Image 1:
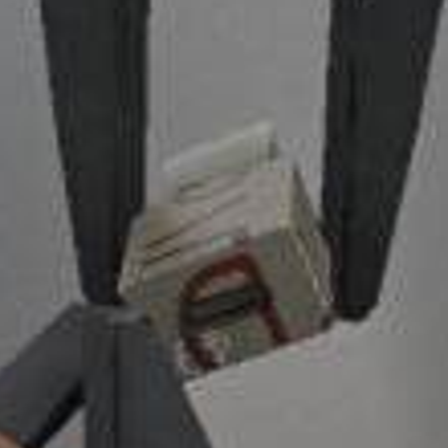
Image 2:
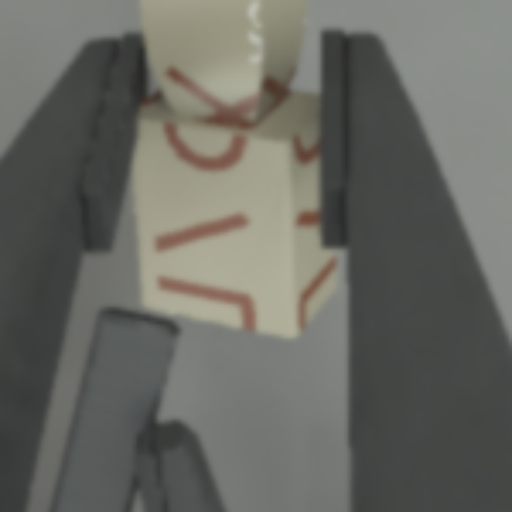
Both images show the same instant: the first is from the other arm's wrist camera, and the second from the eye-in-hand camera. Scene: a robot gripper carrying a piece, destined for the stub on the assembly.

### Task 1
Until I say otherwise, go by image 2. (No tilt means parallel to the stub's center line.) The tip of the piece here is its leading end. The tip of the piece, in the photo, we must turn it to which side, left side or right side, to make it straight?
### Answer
left

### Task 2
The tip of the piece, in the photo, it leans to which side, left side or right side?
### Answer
right
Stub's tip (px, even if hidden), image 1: x=110, y=317
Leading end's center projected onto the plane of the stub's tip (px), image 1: x=208, y=327
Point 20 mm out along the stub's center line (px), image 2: x=189, y=128

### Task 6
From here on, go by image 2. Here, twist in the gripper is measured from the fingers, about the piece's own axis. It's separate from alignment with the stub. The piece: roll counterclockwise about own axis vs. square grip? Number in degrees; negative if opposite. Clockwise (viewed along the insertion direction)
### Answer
-23
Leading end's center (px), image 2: x=240, y=297
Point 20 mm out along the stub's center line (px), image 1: x=188, y=237
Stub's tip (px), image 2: x=140, y=316
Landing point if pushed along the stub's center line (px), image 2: x=229, y=338

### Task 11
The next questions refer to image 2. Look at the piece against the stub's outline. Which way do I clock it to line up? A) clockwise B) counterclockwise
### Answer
B

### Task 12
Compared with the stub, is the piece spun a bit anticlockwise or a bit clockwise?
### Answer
clockwise
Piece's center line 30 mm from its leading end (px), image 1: x=233, y=196
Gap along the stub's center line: 4.5 mm
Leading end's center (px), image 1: x=225, y=308
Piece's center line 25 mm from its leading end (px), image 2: x=227, y=45

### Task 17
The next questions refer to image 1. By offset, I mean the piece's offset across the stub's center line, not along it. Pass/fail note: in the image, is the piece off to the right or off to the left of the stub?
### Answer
Off to the right

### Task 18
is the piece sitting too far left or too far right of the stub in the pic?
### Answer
too far right
